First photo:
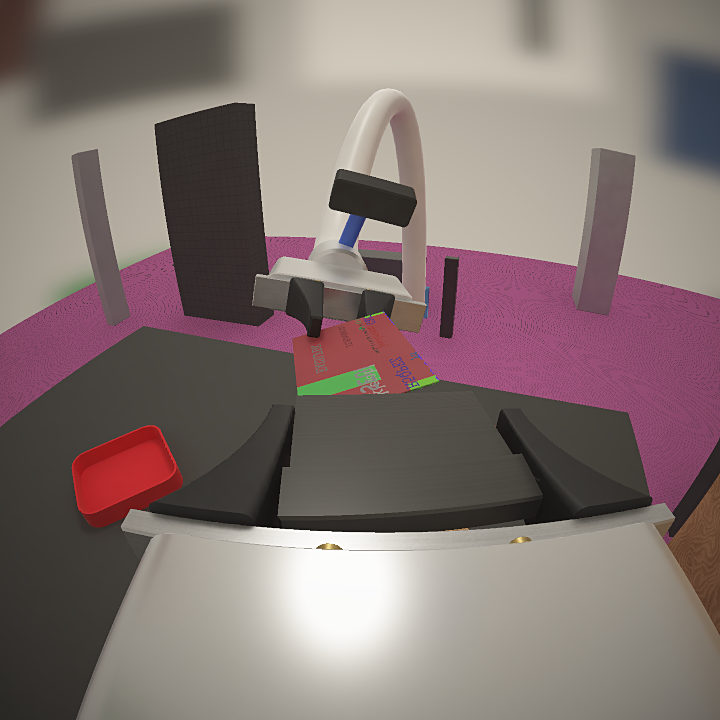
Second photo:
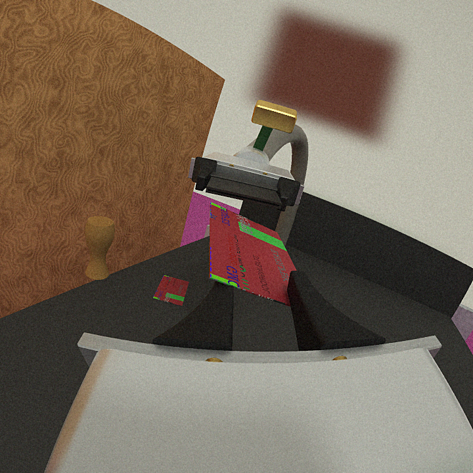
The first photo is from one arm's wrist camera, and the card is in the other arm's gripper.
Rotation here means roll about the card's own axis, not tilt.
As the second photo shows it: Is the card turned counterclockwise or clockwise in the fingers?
Clockwise
